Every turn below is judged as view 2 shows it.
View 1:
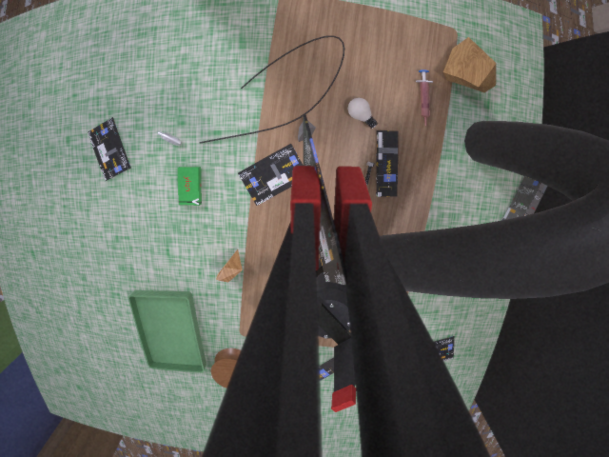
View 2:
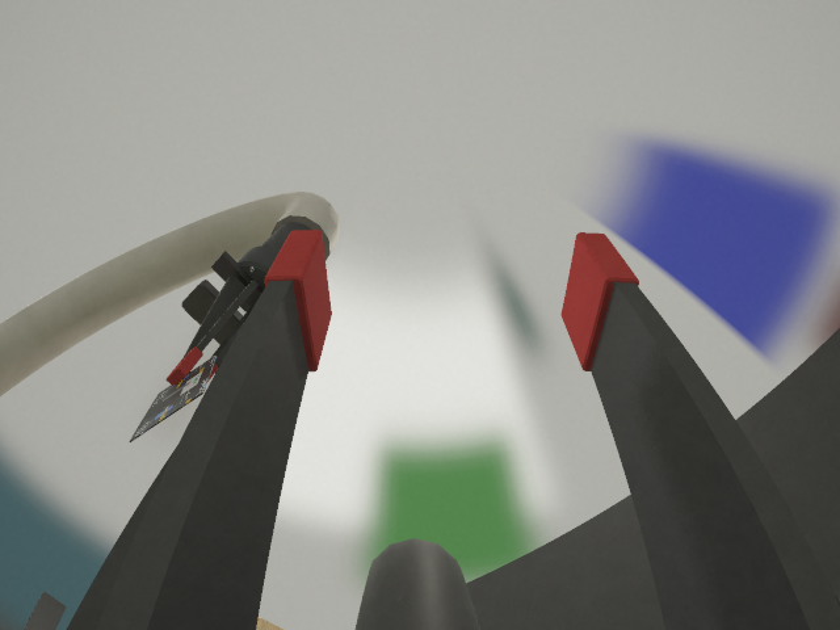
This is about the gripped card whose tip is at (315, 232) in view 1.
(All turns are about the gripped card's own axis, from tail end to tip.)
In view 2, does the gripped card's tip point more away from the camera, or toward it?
Toward
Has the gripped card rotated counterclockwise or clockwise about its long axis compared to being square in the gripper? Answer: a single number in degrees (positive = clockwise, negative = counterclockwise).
13
